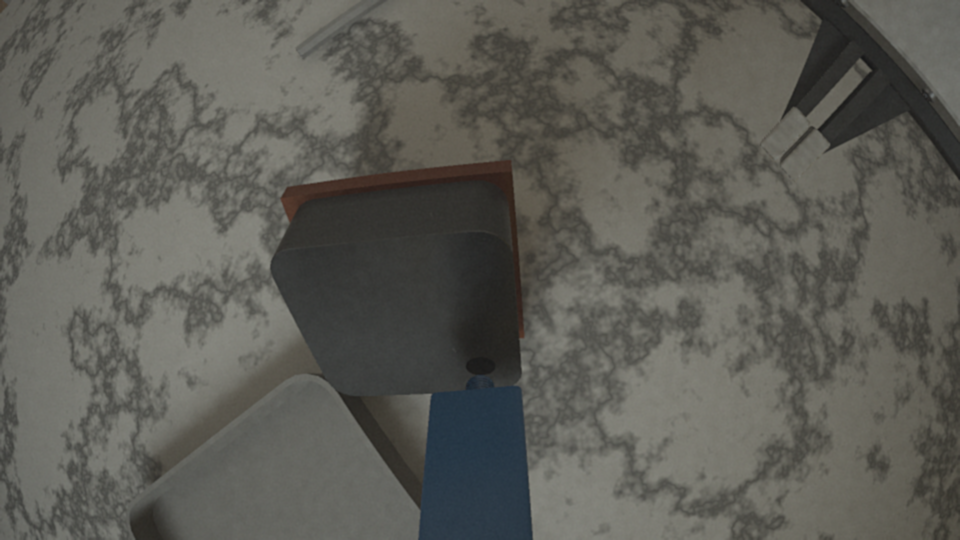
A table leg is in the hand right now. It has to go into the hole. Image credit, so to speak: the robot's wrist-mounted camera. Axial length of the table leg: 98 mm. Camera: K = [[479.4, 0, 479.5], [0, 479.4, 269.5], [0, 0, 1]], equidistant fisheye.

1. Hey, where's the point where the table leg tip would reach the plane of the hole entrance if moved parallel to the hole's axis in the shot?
[480, 366]

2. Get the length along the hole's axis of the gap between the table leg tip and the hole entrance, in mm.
8.7

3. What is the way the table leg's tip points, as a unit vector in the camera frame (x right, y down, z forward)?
[0.00, -0.32, 0.95]

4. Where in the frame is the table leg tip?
[480, 386]

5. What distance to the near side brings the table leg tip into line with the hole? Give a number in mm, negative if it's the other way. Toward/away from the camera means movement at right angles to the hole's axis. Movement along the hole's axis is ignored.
0.0

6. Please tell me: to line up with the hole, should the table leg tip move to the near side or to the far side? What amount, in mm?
0.0 mm

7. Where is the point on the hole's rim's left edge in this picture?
[465, 366]

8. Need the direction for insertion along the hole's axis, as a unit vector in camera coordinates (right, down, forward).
[0.00, -0.65, 0.76]

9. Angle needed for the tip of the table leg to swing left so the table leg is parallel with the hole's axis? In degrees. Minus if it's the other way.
0

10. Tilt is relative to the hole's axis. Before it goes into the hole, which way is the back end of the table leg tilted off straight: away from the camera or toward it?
The back end is tilted 22° toward the camera.

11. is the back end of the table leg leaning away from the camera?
no

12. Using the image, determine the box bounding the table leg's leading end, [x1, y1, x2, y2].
[465, 374, 494, 398]

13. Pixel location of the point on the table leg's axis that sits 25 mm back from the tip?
[480, 432]
